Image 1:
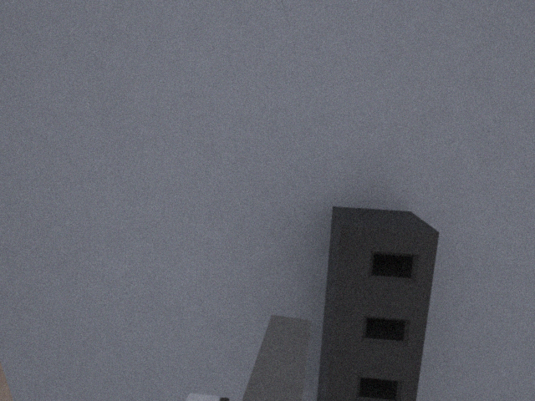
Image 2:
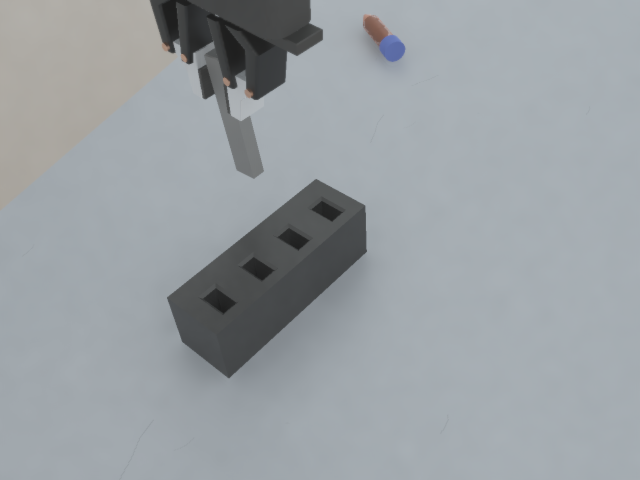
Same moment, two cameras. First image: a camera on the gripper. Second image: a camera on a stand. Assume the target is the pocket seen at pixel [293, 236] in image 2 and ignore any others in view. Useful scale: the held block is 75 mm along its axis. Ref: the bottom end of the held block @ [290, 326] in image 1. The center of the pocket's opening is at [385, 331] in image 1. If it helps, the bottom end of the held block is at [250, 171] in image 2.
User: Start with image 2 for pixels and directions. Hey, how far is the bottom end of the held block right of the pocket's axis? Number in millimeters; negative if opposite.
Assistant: -18.1
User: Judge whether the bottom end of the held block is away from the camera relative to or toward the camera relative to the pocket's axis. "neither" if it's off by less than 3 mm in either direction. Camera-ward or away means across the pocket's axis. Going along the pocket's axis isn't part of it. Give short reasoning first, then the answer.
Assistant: Image 2: leading end at [250, 171], pocket at [293, 236]
Image 1: leading end at [290, 326], pocket at [385, 331]
Let g be the gap along the axis, d the offset away from image 2's camera, and s the offset to the right in image 2
s ≈ -18.1 mm
In image 2 it looks 40.1 mm out along the axis: 0.7 g + 0.71 d + 0.02 s = 40.1
In image 1 it looks -12.2 mm out along the axis: 0.52 g - 0.78 d - 0.34 s = -12.2
Solving: g = 20.2 mm, d = 37.0 mm
So: Away
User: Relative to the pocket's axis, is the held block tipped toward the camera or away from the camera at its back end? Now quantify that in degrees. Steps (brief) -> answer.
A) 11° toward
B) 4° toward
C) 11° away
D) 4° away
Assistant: If it were straight, the held block would be seen about 50° from end-on
It's seen about 54° from end-on
Its back end leans 54 - 50 = 4° away from the camera, so its leading end points toward the camera
So: D
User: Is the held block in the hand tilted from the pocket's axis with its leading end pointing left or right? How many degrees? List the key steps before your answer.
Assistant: Leading end at [250, 171]
30 mm back along its center line: [238, 128]
If it were straight, that would be at [243, 129]
The difference has a component of 3.9 px left
At about 1.85 px/mm, that's 3.9 / 1.85 = 2.1 mm
Its back end leans asin(2.1 / 30) = 4° that way, so its leading end points right
So: 4° right
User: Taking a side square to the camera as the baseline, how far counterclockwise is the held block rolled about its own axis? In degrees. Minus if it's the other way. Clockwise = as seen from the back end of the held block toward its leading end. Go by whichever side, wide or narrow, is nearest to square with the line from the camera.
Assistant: +34
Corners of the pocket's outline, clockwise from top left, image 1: [367, 319], [406, 323], [403, 343], [365, 339]
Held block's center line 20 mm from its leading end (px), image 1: [283, 358]
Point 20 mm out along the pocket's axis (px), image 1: [397, 359]
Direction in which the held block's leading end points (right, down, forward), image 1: [0.18, -0.19, 0.97]
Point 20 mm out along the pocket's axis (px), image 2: [289, 210]
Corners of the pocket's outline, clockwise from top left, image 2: [277, 235], [288, 225], [309, 238], [298, 247]
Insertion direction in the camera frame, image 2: [0.06, 0.69, 0.72]
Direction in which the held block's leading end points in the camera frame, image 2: [0.14, 0.72, 0.68]
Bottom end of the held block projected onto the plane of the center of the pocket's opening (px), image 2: [255, 197]
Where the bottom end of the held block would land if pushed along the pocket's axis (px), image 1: [292, 302]
